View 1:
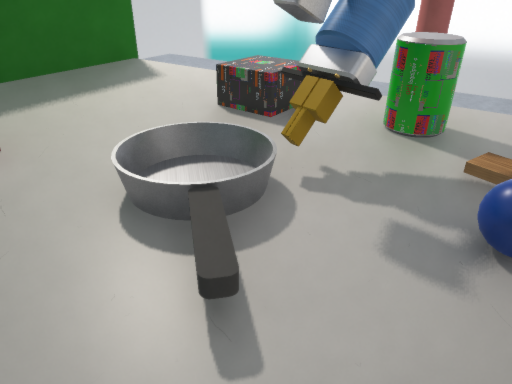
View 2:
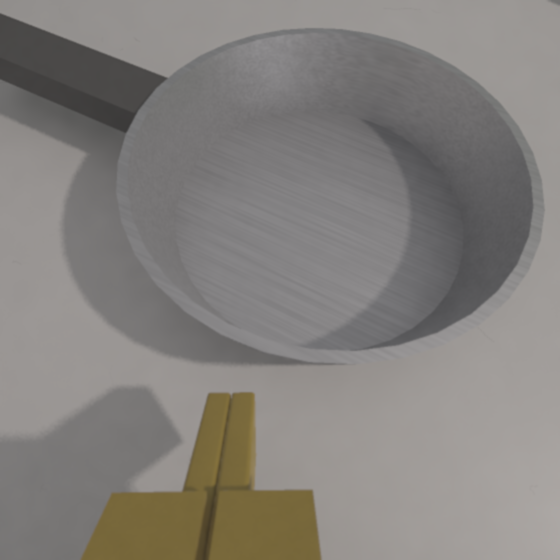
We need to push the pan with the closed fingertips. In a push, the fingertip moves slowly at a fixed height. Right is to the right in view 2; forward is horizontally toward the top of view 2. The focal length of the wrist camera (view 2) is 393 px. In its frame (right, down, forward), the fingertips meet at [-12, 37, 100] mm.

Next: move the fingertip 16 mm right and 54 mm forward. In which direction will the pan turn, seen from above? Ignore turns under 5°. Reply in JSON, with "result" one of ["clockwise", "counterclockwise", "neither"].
{"result": "neither"}

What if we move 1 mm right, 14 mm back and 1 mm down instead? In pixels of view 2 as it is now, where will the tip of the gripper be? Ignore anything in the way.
[232, 487]
